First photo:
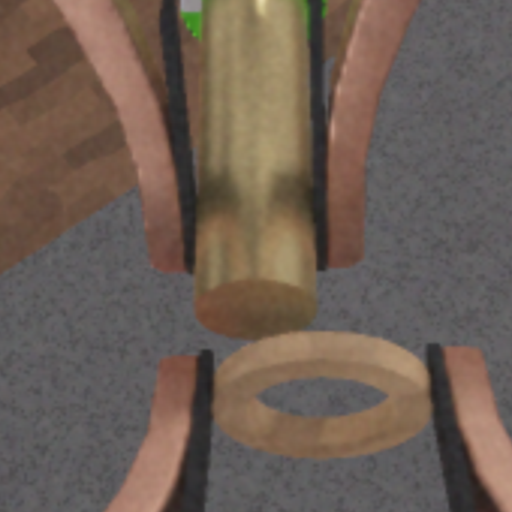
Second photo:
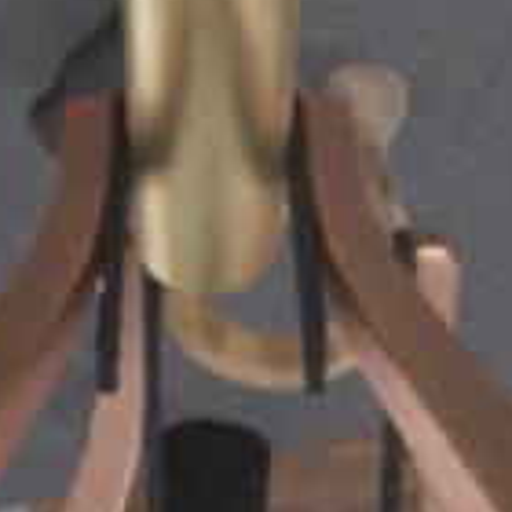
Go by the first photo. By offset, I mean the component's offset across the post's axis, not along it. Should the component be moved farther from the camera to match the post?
No

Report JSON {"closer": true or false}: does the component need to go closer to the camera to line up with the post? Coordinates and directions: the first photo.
{"closer": true}

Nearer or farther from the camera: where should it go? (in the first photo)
nearer

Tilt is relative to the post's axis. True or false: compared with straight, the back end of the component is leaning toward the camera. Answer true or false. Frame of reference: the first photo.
true

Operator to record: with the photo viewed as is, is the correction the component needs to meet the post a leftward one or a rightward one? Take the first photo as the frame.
Leftward

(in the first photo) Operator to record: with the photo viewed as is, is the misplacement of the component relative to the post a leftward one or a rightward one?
Rightward

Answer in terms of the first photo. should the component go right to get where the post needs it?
no
